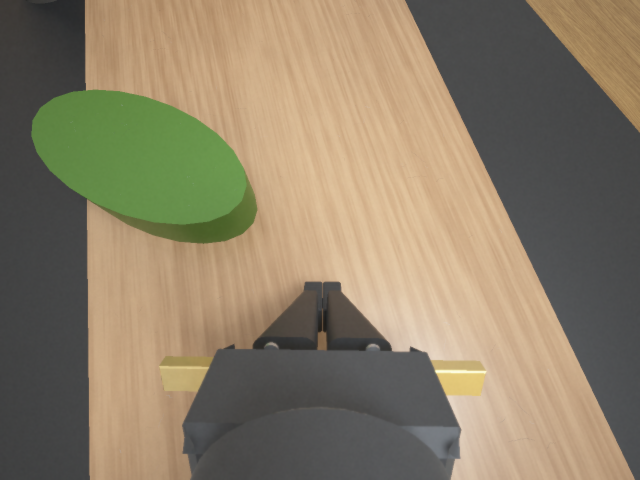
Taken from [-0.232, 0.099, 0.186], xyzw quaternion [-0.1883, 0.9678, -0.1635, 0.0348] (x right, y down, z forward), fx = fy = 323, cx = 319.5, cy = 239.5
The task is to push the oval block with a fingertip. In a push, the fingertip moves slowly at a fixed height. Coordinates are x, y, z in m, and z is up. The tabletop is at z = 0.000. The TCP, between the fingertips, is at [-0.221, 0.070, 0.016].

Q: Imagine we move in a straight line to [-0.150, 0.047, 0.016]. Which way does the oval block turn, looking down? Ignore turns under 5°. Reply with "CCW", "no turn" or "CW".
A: no turn
